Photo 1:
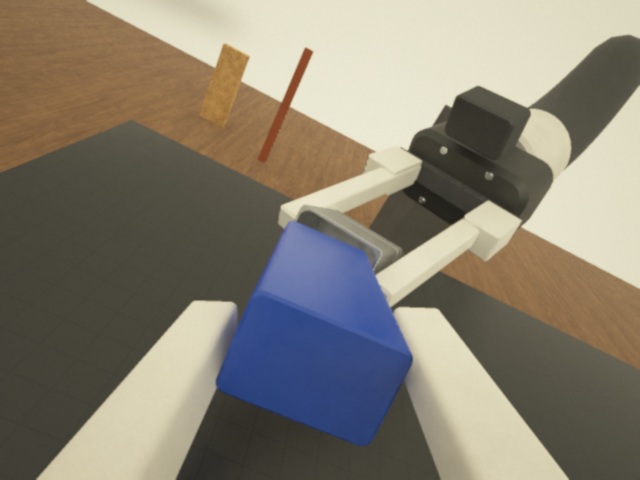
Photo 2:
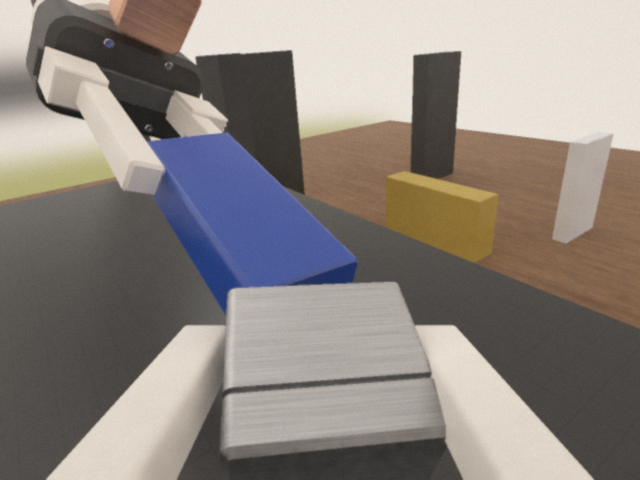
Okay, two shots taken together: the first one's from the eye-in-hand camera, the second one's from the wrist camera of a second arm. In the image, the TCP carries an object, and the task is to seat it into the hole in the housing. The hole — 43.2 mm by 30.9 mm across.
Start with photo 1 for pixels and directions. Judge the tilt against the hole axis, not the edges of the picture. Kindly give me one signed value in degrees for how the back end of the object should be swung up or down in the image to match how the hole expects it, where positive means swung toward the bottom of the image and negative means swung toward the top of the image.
-14°

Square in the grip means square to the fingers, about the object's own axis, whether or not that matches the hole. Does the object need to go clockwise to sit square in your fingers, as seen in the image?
No

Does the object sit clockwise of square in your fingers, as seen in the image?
Yes

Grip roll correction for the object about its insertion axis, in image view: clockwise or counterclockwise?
counterclockwise

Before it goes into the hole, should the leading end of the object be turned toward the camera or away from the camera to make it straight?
toward

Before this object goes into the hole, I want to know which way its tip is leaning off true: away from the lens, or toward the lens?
Away from the lens

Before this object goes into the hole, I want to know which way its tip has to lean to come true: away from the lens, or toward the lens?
Toward the lens

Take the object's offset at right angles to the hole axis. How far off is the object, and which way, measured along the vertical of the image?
1 mm toward the bottom

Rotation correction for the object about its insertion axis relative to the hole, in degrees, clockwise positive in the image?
+4
